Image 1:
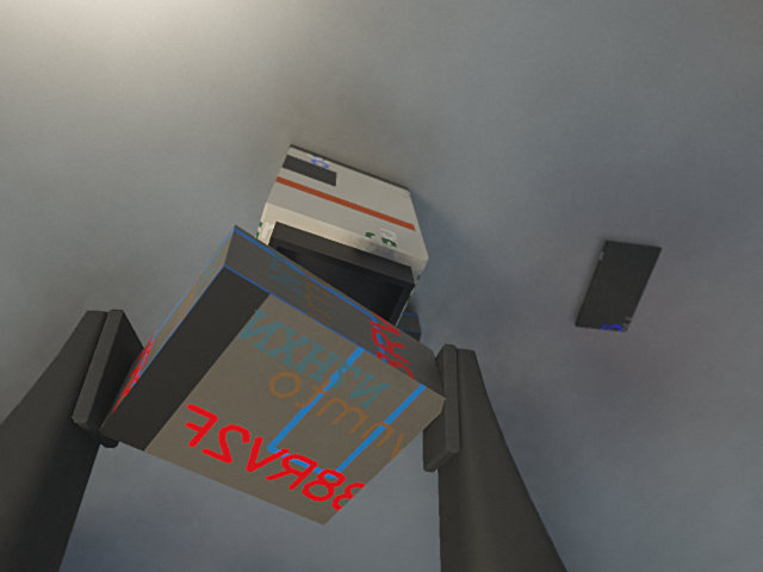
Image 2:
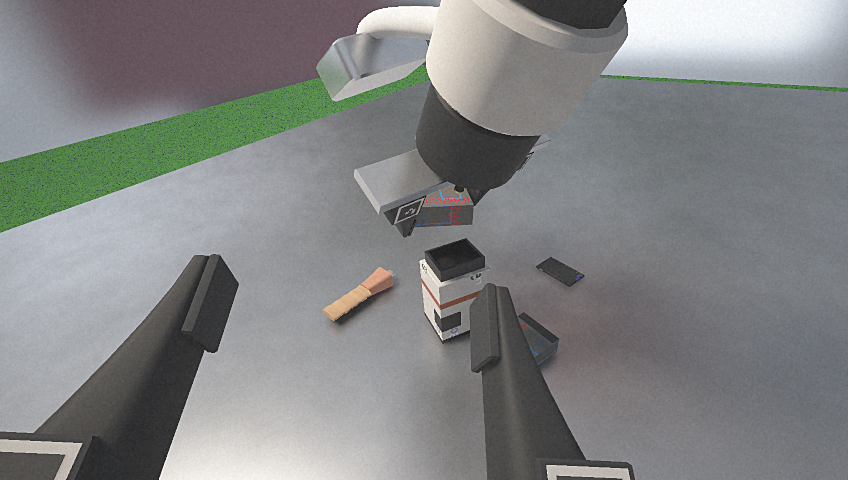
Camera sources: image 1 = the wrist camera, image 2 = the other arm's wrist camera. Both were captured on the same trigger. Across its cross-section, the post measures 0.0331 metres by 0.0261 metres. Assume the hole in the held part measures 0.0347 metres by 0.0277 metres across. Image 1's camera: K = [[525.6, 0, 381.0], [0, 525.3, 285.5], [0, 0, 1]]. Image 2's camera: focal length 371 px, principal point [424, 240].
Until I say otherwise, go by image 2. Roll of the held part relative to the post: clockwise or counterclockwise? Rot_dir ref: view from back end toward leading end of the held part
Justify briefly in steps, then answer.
Across its leading end, its midline runs from [407, 215] to [467, 213]
Matched to the post, that would run from [409, 220] to [464, 208]
So it's rolled about 18° clockwise
Final answer: Clockwise
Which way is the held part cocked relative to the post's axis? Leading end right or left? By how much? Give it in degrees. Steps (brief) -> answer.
Leading end at [437, 214]
10 mm back along its center line: [437, 200]
If it were straight, that would be at [436, 200]
The difference has a component of 1.1 px right
At about 1.59 px/mm, that's 1.1 / 1.59 = 0.7 mm
Its back end leans asin(0.7 / 10) = 4° that way, so its leading end points left
Final answer: Left, 4°
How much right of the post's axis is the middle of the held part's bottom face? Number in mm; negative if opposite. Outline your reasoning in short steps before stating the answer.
Leading end at [437, 214], post at [454, 253]
Gap along the axis ≈ 30.7 mm
Pushed straight on, it lands at [439, 252]
Its miss has a component of 14.2 px left
Scale that way ≈ 1.45 px/mm
Offset = 14.2 / 1.45 = 9.8 mm
Final answer: -9.8
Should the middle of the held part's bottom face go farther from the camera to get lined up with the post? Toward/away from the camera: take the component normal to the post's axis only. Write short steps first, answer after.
Image 2: leading end at [437, 214], post at [454, 253]
Image 1: leading end at [284, 360], post at [325, 309]
Let g be the gap along the axis, d the offset away from image 2's camera, and s the offset to the right in image 2
s ≈ -9.8 mm
In image 2 it looks 25.9 mm out along the axis: 0.8 g + 0.6 d + 0.01 s = 25.9
In image 1 it looks 8.9 mm out along the axis: 0.51 g - 0.66 d + 0.54 s = 8.9
Solving: g = 30.8 mm, d = 2.3 mm
Final answer: No
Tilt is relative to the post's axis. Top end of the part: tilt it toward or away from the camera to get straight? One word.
toward
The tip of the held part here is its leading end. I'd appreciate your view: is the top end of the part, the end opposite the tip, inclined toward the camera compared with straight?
No
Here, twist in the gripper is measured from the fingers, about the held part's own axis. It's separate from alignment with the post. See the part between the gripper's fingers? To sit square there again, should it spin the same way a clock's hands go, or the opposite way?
It should spin the opposite way to a clock's hands, by 31°.
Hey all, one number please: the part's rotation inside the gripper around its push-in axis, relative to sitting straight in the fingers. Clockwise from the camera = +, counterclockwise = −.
31°
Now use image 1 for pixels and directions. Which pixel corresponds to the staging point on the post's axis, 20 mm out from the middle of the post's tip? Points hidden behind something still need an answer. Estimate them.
[321, 362]
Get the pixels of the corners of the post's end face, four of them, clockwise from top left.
[270, 236], [415, 284], [372, 373], [239, 334]
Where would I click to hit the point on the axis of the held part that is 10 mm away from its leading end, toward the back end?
[282, 400]
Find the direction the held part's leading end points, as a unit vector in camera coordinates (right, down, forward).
[-0.13, -0.48, 0.87]
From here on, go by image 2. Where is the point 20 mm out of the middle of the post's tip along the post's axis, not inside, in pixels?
[453, 229]
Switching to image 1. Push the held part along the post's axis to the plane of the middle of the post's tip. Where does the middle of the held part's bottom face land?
[300, 276]
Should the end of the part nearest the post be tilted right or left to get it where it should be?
right
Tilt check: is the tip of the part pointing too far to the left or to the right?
left
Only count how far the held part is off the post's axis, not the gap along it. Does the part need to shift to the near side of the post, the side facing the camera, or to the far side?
far
